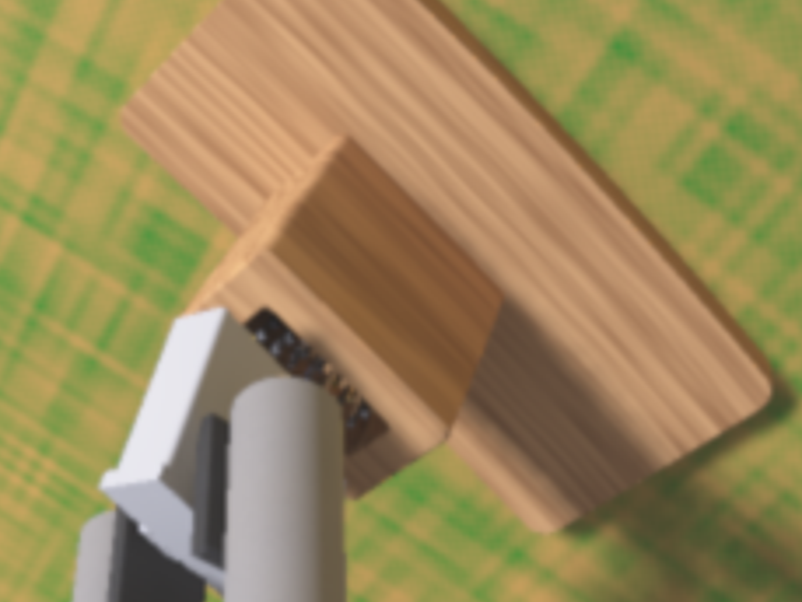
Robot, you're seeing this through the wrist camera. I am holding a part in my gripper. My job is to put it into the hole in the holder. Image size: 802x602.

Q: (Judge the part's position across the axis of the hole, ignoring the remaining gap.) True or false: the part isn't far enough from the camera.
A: True
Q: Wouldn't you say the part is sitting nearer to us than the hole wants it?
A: Yes
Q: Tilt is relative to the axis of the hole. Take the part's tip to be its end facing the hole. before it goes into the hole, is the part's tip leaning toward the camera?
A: yes
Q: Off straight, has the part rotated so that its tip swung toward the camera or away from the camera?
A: Toward the camera
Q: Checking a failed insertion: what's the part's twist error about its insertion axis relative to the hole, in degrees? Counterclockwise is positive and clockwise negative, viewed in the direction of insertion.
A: -19°
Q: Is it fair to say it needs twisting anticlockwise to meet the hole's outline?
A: Yes
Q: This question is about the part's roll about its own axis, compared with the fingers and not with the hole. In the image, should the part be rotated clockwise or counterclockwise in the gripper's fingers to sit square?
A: counterclockwise
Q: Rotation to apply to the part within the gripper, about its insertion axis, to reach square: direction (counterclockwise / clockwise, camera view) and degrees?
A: counterclockwise, 17°
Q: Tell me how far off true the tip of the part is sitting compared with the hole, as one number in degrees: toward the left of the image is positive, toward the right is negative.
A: 10°
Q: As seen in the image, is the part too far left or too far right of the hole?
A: Too far left
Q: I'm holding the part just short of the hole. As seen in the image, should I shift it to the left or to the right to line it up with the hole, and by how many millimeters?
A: To the right, 6.3 mm
